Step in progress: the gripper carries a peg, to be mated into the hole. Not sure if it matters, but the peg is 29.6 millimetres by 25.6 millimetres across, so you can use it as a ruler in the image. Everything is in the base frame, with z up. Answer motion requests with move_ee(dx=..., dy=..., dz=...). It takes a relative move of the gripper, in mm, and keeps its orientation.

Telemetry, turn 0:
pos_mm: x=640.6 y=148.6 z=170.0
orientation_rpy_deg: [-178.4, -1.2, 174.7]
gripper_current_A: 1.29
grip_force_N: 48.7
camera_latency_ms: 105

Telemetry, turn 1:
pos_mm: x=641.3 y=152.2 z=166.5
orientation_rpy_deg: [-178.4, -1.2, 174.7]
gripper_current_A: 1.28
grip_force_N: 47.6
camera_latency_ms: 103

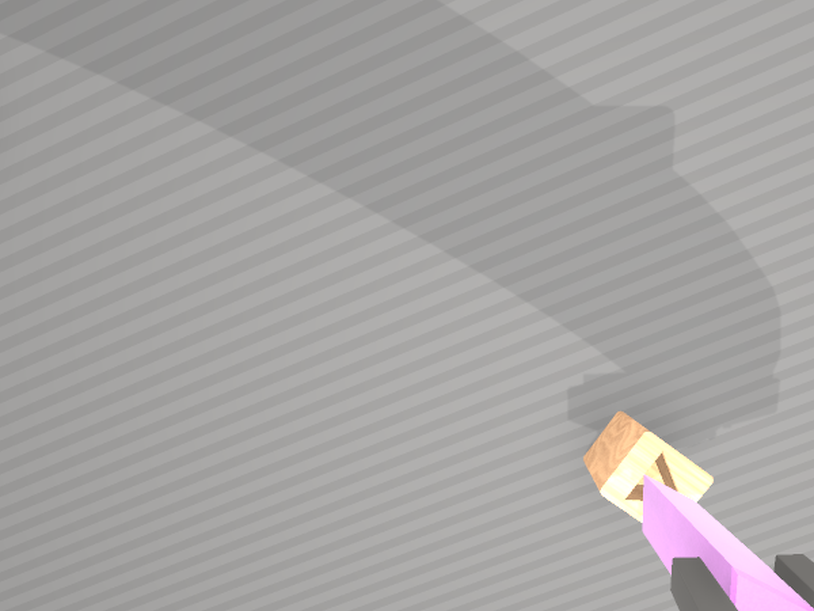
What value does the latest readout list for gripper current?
1.28 A

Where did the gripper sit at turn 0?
x=640.6 y=148.6 z=170.0

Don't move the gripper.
move_ee(dx=0.0, dy=0.0, dz=0.0)
